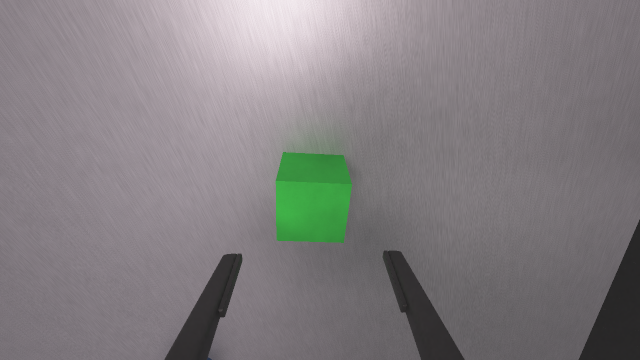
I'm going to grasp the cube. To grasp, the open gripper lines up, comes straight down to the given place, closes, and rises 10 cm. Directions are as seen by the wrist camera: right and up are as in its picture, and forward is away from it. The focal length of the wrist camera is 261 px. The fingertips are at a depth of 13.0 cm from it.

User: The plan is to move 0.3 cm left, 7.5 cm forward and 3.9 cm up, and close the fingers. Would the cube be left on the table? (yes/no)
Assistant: no

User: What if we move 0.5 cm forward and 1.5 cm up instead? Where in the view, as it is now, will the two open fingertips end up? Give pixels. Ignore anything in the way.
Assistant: (245, 224) and (380, 221)

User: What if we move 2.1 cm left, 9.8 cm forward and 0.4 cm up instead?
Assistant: (251, 219) and (332, 218)

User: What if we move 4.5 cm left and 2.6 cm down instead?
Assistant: (151, 309) and (292, 305)

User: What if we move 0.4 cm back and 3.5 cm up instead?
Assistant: (239, 186) and (384, 184)

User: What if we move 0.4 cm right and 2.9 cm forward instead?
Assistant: (263, 242) and (378, 240)

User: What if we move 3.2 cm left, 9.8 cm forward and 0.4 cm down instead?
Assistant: (239, 227) and (319, 226)

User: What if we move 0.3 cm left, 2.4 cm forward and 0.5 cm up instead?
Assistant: (249, 235) and (368, 233)

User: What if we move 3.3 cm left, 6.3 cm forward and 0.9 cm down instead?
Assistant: (222, 243) and (318, 241)
